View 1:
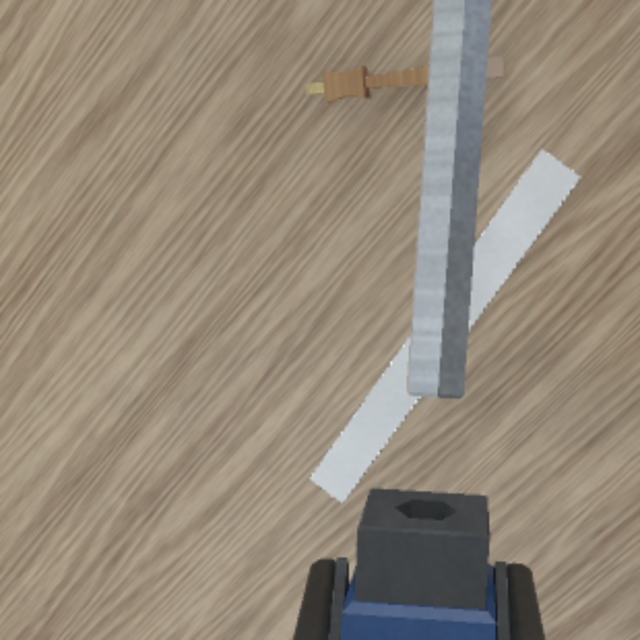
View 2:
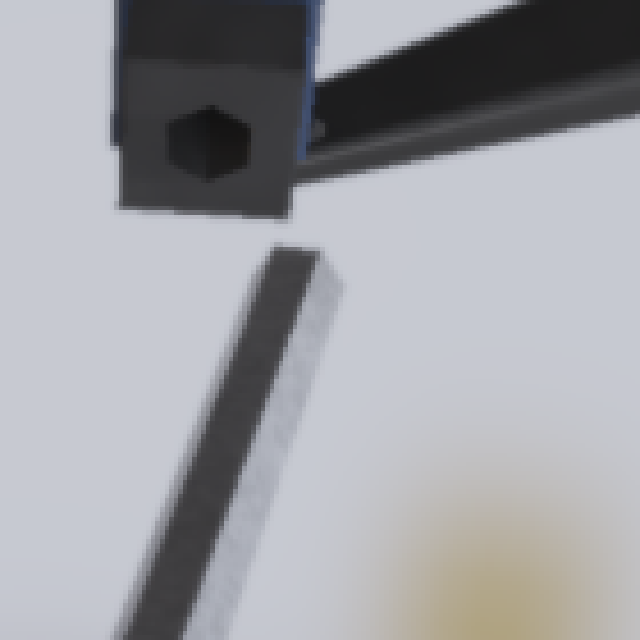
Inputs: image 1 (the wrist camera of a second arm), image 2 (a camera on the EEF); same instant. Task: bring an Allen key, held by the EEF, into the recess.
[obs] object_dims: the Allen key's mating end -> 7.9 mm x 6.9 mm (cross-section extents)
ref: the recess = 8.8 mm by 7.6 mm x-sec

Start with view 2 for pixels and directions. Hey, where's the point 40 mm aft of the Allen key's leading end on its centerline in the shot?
(172, 627)
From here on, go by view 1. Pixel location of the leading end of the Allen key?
(434, 397)
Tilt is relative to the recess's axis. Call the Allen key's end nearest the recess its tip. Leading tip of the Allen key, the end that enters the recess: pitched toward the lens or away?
Toward the lens
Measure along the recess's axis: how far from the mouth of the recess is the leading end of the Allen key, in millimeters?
17.8 mm
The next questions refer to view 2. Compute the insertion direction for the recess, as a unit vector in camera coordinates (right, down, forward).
[0.07, -0.68, 0.73]
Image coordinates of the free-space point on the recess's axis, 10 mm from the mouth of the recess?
(204, 214)
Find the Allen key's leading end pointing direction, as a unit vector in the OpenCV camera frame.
[0.29, -0.64, 0.71]
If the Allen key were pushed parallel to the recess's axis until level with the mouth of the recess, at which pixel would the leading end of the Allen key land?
(301, 146)
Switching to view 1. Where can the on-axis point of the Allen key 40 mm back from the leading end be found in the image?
(456, 74)
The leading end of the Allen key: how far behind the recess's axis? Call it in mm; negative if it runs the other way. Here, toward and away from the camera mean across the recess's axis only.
-8.3
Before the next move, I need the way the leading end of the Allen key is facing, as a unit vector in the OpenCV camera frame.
[-0.07, 1.00, 0.02]
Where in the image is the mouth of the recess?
(426, 509)
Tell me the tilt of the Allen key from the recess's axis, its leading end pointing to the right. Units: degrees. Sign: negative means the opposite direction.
-1
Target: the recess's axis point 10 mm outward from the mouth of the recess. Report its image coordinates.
(430, 439)
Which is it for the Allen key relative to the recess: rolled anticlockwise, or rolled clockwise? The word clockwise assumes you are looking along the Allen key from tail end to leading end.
clockwise
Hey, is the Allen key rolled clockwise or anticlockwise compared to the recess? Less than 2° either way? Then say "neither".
clockwise
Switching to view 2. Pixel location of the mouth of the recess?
(209, 144)
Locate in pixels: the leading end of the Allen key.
(300, 276)
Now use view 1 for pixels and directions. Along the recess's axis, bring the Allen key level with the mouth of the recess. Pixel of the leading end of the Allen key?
(427, 531)
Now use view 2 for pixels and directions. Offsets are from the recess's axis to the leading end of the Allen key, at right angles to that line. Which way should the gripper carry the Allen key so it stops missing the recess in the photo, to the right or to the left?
It should carry it to the left.
